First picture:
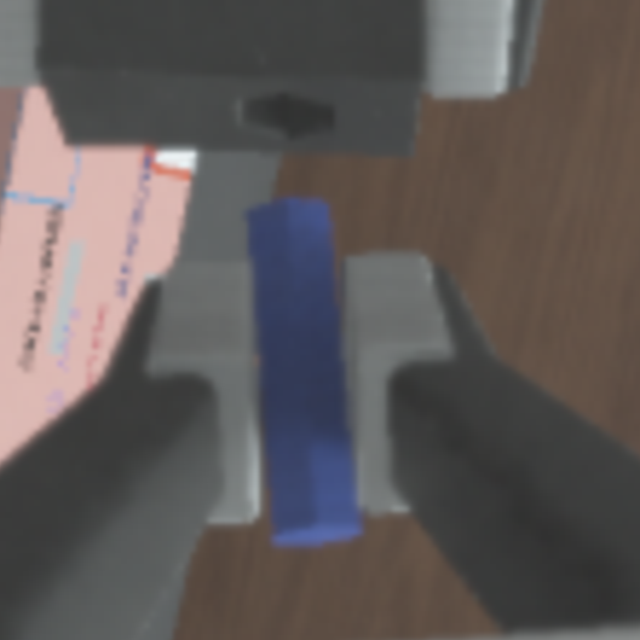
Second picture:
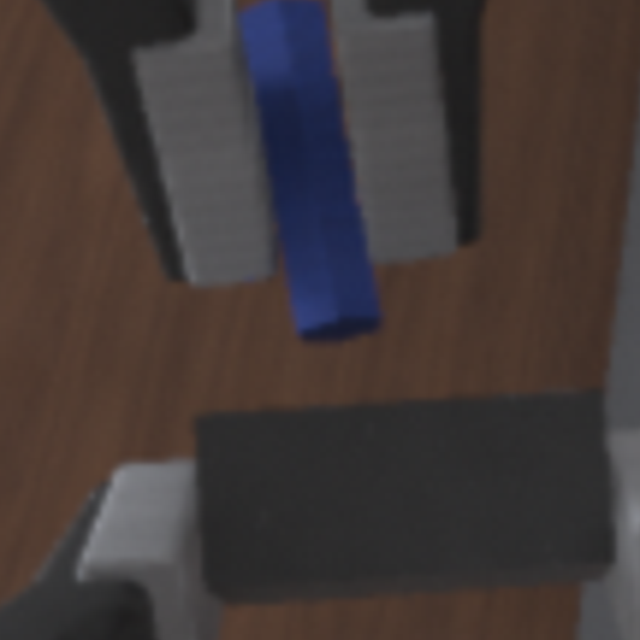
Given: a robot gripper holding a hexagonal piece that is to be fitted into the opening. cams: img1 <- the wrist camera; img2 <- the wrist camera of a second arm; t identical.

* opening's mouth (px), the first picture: (284, 117)
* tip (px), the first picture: (287, 214)
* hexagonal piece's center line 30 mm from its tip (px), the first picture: (315, 512)
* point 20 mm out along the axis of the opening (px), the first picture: (278, 308)
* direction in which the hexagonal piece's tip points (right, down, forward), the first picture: [-0.11, -0.95, 0.28]
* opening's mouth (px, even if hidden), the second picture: (351, 422)
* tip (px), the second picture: (341, 330)
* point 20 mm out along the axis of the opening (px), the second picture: (338, 219)
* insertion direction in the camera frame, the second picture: [0.07, 0.99, -0.09]
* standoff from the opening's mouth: 9.6 mm
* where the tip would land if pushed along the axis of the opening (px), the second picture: (347, 427)
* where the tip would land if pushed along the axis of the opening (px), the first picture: (290, 125)
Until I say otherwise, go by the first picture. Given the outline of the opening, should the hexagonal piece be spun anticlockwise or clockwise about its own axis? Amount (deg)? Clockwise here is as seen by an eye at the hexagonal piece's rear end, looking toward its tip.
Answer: Can't tell exactly from this view: somewhere between 19° clockwise and 10° anticlockwise. I'd look again from closer, or from another side.
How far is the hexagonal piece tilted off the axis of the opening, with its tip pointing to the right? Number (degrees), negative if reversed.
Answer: -7
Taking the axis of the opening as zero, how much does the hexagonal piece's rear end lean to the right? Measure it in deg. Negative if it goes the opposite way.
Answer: 7
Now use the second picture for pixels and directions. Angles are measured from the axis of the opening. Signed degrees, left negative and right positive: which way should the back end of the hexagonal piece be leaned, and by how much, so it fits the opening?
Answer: +7°
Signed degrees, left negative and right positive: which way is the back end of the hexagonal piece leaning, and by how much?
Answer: -7°
